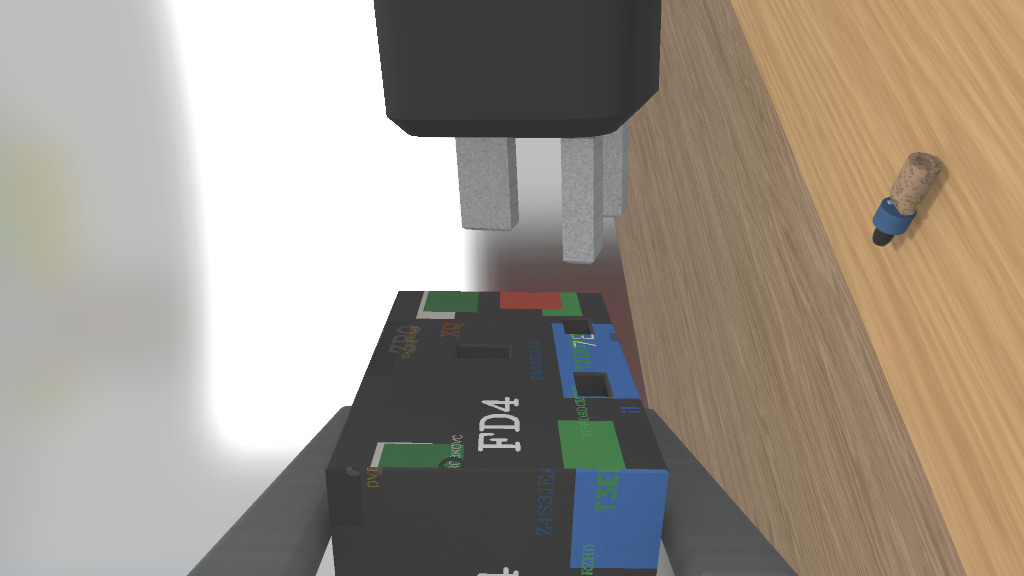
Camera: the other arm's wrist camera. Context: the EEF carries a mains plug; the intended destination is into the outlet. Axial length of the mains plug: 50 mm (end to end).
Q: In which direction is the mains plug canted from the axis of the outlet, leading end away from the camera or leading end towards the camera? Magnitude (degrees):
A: Away, 1°
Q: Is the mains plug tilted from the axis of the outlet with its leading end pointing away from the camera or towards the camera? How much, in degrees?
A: Away, 1°
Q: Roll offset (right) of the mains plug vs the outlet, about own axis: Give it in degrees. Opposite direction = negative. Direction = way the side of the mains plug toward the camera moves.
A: -19
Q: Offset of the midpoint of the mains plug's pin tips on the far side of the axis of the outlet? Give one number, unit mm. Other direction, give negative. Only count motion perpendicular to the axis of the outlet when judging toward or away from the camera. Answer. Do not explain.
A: -3
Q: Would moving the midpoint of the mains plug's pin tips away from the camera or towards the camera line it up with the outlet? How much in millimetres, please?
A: Away, 3 mm
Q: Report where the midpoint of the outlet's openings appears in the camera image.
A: [528, 351]
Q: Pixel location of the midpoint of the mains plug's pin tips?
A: [537, 229]
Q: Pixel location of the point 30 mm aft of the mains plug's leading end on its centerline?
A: [530, 17]
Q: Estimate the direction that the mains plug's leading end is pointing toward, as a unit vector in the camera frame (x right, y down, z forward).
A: [0.05, 0.93, 0.37]
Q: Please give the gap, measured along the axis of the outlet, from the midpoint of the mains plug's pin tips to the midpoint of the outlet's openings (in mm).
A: 22 mm
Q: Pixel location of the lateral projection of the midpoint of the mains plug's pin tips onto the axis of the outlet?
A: [532, 224]
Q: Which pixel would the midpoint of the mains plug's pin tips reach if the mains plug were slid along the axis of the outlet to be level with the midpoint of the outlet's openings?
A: [533, 360]
